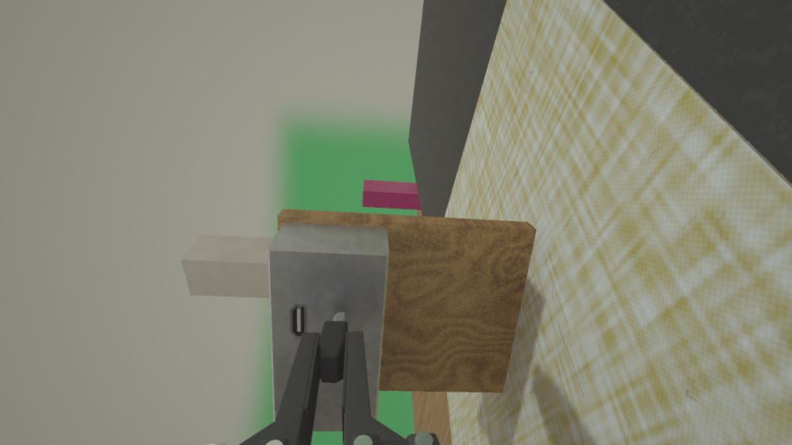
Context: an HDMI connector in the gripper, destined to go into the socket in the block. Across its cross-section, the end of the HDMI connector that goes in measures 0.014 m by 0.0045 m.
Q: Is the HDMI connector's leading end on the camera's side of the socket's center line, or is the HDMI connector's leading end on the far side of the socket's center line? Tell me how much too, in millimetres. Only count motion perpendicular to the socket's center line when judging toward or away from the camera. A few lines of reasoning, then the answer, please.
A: Tip at (339, 327), socket at (298, 321)
Gap along the axis ≈ 6.0 mm
Pushed straight in, it lands at (340, 318)
Its miss has a component of 10.4 px towards the camera
Scale that way ≈ 2.03 px/mm
Offset = 10.4 / 2.03 = 5.1 mm
=> camera's side, 5.1 mm

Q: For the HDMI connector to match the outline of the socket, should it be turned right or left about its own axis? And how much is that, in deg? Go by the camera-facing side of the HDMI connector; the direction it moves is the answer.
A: right, 3 degrees

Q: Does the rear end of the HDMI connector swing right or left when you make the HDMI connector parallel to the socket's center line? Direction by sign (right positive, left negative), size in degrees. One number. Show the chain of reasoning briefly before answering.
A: Tip at (339, 327)
20 mm back along its center line: (332, 356)
If it were straight, that would be at (335, 359)
The difference has a component of 3.2 px left
At about 2.78 px/mm, that's 3.2 / 2.78 = 1.2 mm
Its rear end leans asin(1.2 / 20) = 3° that way, so its tip points right
=> 3

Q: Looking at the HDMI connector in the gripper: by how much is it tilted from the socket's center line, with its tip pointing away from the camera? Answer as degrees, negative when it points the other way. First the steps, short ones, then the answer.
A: If it were straight, the HDMI connector would be seen about 35° from end-on
It's seen about 32° from end-on
Its rear end leans 35 - 32 = 3° towards the camera, so its tip points away from the camera
=> 3

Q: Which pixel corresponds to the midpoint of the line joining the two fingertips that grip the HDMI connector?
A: (333, 349)

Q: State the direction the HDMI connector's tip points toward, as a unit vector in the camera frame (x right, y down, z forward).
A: [-0.01, -0.26, 0.97]

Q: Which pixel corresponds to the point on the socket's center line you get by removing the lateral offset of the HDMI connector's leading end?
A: (295, 329)
